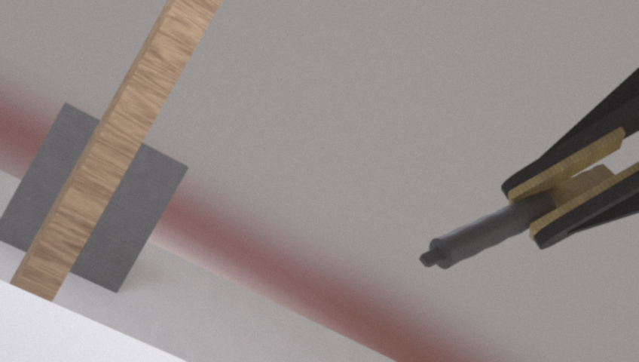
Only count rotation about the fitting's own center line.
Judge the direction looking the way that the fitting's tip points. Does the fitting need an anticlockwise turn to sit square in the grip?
Yes
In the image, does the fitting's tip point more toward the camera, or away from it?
Toward
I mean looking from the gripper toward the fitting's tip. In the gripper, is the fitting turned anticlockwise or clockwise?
Clockwise
